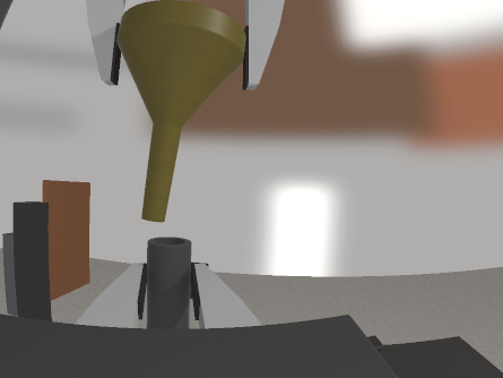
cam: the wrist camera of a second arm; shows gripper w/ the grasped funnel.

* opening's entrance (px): x=169, y=241
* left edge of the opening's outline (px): x=153, y=240
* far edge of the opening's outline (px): x=169, y=237
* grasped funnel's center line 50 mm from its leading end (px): x=170, y=105
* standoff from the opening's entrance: 8.4 mm
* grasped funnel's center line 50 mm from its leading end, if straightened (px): x=155, y=104
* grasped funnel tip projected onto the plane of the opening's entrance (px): x=152, y=238
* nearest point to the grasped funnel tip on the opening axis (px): x=169, y=221

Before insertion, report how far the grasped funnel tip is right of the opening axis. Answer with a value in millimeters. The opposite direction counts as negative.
-7.2

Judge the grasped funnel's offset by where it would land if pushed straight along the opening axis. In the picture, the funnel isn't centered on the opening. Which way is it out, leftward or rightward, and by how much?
Leftward, 7.2 mm

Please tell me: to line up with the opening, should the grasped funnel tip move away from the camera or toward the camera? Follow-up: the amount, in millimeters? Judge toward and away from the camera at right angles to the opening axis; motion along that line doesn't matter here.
Can't tell exactly from this view: probably between 9.0 mm toward and 1.0 mm away. A closer look or another angle would help.
